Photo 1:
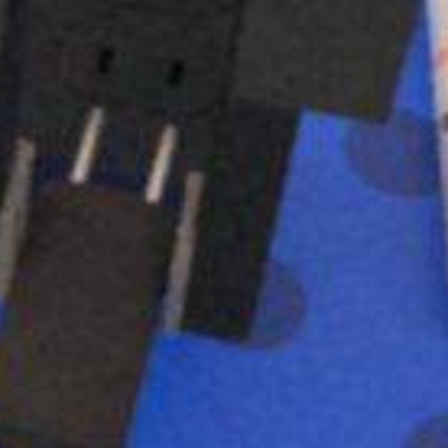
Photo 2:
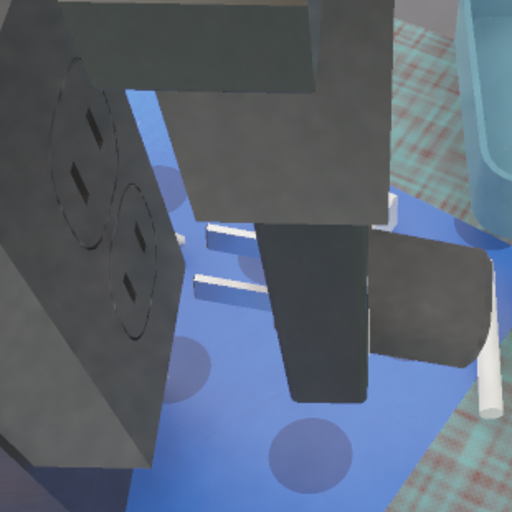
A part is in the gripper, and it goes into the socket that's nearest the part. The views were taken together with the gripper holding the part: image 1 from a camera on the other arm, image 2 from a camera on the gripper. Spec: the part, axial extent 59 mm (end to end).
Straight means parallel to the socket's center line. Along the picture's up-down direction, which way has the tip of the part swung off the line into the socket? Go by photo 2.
Upward
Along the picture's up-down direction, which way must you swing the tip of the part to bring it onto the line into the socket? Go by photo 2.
Downward
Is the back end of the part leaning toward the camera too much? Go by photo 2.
No
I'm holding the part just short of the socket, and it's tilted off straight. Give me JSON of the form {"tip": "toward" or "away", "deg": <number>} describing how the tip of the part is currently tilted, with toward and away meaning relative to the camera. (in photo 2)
{"tip": "toward", "deg": 5}
